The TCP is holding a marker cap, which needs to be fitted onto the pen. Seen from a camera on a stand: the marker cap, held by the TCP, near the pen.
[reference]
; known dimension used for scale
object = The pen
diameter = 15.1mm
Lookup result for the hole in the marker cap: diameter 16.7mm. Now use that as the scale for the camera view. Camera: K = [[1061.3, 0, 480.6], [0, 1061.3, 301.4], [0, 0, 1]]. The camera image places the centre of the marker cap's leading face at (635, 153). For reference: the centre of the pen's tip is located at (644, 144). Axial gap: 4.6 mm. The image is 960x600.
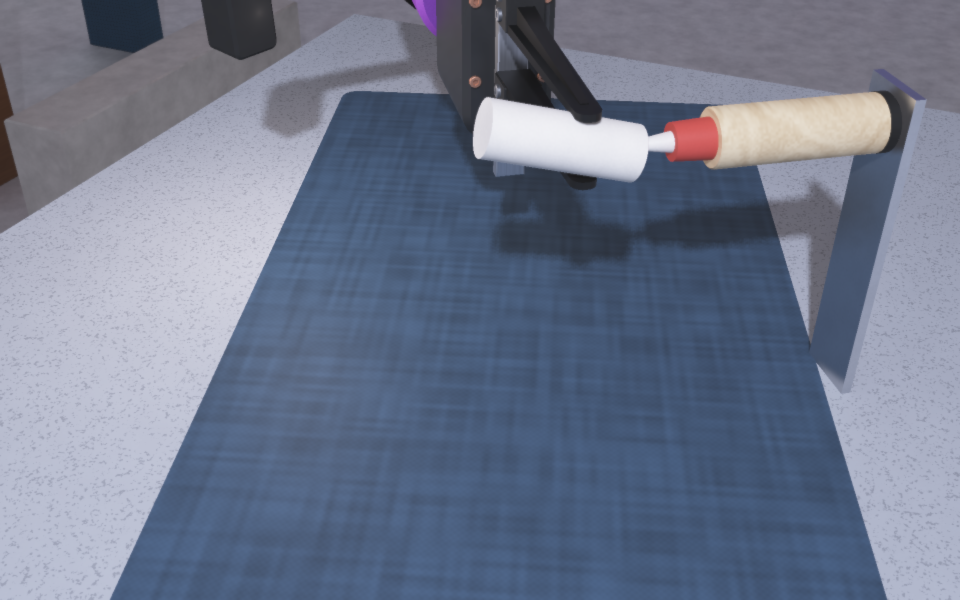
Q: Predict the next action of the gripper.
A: Swing the marker cap's tail end 14° down in the image and 6° away from the camera, pivoting on its leading end. Shift the marker cap 2.7 mm up in the image and 2.9 mm away from the camera. Then push it straight on.

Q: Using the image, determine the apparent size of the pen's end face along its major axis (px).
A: 13 px

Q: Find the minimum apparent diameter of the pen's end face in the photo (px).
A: 5 px

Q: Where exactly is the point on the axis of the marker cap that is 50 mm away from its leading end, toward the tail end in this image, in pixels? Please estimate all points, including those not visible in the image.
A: (497, 130)

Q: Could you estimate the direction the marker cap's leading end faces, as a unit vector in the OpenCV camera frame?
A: [0.95, 0.11, 0.31]

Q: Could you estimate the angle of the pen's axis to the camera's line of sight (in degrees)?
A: 70°

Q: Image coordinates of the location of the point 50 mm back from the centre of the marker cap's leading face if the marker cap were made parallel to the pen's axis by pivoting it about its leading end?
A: (492, 167)

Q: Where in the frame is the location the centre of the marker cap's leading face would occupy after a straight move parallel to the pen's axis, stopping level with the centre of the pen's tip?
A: (647, 152)
